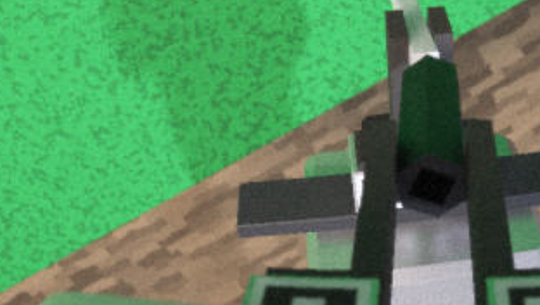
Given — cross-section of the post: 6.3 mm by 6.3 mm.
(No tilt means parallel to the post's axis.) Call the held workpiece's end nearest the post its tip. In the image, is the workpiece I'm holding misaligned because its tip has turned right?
Yes
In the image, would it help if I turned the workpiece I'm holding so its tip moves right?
No
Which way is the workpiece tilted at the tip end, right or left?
Right
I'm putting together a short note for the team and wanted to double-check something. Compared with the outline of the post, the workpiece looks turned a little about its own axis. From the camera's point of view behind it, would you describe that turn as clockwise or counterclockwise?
Clockwise
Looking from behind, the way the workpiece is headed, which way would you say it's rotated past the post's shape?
Clockwise.
